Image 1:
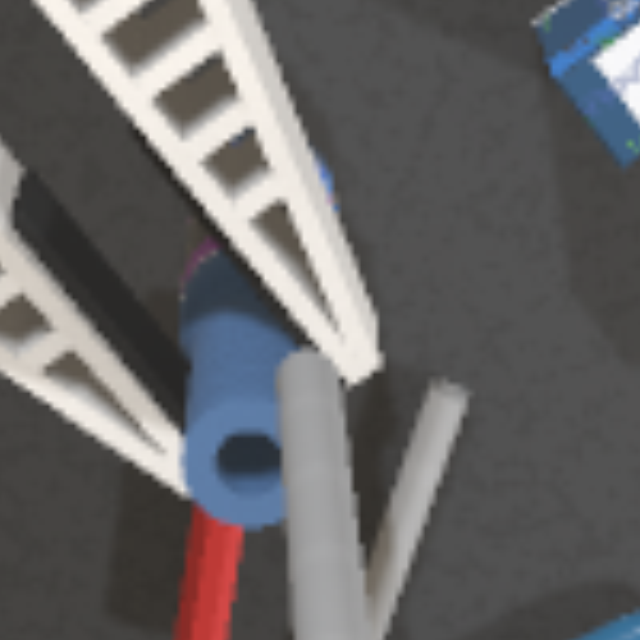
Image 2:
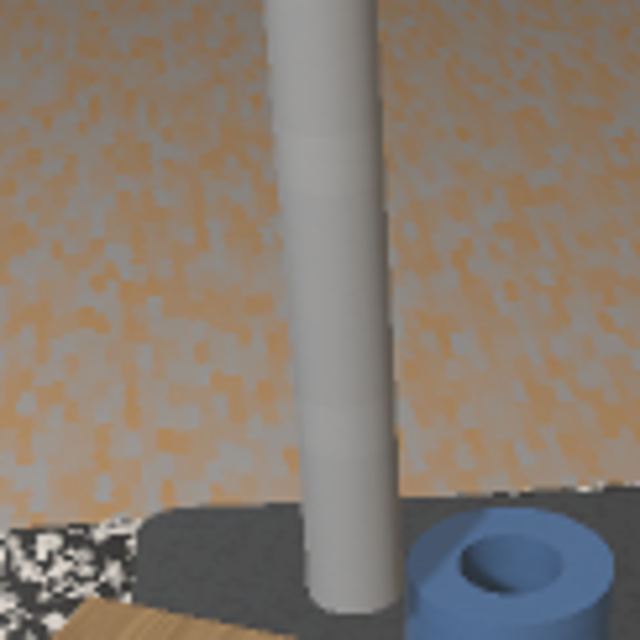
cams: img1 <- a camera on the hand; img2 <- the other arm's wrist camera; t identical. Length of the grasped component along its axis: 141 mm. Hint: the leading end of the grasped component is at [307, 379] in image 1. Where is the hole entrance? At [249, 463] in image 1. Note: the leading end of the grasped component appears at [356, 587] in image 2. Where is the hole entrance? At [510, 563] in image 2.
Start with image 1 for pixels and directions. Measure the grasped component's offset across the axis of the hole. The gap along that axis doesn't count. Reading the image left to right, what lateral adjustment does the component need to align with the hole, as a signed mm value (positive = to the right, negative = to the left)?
-5.6 mm

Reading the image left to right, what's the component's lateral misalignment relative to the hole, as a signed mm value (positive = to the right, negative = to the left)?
+5.6 mm

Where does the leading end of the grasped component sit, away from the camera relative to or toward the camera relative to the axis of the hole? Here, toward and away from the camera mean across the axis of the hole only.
Toward

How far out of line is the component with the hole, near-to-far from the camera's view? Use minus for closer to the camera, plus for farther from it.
-9.7 mm

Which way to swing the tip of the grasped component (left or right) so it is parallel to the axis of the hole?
Right
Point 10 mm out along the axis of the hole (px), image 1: [247, 502]
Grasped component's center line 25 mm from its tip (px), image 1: [316, 476]
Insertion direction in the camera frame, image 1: [0.00, -0.48, 0.88]
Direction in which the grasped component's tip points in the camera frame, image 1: [-0.04, -0.48, 0.88]
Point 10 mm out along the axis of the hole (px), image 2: [513, 437]
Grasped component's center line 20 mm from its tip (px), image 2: [339, 313]
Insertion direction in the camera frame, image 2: [-0.01, 0.81, 0.58]
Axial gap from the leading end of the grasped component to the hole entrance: 1.0 mm
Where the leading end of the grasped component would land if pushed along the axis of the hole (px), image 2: [356, 599]
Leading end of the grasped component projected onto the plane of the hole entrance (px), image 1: [307, 376]

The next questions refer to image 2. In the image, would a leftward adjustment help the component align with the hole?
No

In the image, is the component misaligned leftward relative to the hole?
Yes
